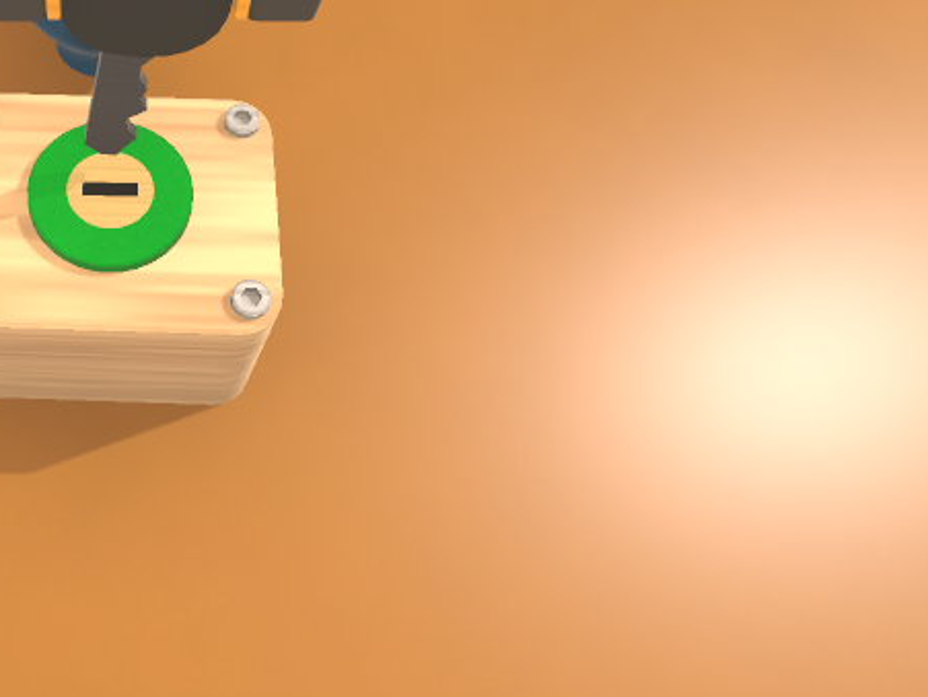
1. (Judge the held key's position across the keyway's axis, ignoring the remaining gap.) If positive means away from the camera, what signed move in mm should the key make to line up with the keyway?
-4.4 mm

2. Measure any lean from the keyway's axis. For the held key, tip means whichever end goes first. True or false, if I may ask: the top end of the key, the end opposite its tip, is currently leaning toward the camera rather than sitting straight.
True

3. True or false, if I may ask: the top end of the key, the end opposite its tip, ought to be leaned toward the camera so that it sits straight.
False

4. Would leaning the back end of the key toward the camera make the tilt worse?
Yes

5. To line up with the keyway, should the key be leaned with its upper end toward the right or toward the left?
Its upper end should be leaned toward the left.
